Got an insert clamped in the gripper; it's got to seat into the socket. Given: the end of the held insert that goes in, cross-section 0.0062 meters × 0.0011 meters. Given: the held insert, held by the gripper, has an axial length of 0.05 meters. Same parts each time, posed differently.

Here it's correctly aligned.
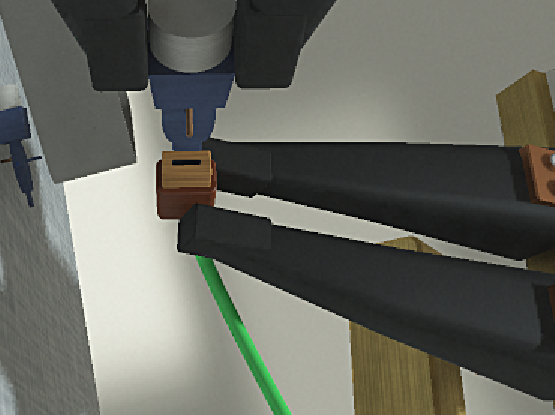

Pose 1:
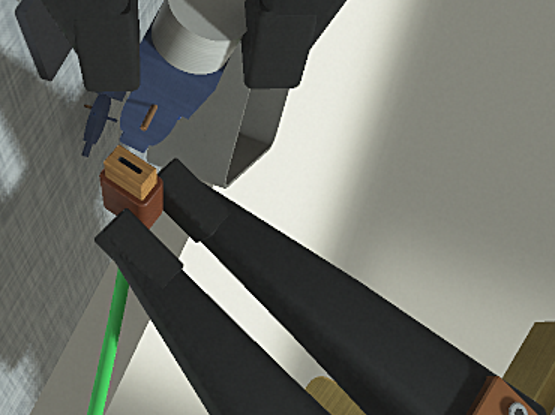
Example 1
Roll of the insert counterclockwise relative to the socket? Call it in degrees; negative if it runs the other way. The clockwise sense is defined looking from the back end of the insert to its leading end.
13.5

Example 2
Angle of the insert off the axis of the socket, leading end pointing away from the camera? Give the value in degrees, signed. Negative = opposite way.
3.2

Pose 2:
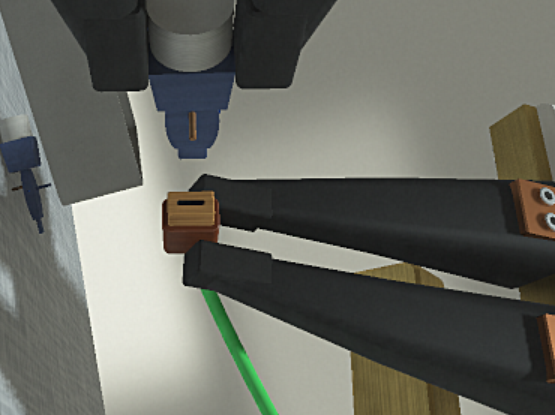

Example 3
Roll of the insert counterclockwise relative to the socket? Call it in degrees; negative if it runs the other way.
-0.3

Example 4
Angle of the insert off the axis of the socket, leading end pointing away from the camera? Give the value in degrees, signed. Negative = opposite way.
-1.9

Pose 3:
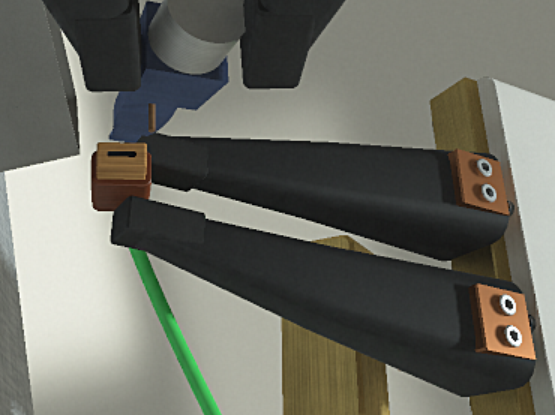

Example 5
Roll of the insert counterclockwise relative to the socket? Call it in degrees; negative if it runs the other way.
0.0

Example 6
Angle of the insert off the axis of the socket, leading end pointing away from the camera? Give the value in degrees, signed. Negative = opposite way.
1.4

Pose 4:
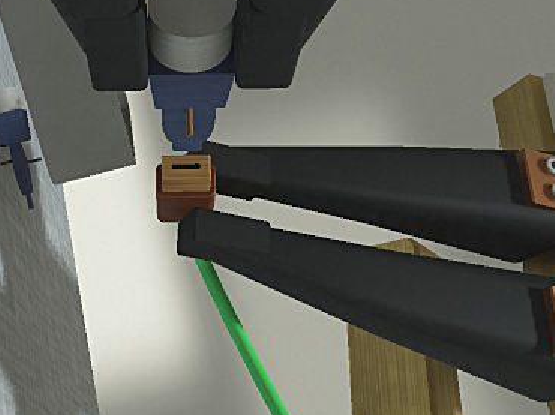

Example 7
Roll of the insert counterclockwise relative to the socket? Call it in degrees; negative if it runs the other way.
0.0

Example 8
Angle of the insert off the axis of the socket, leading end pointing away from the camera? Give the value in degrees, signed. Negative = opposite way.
0.0

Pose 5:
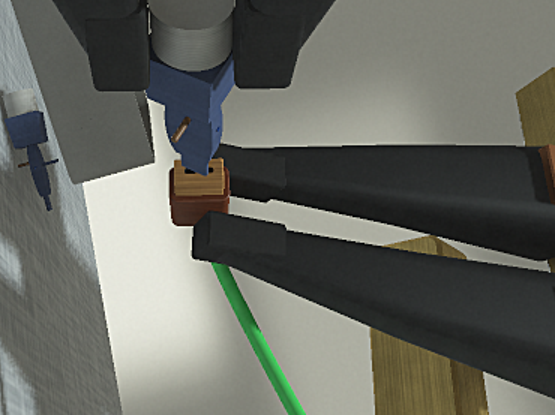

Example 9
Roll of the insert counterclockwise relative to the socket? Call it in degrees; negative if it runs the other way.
-30.1

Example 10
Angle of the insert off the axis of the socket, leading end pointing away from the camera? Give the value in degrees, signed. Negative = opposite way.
-7.6
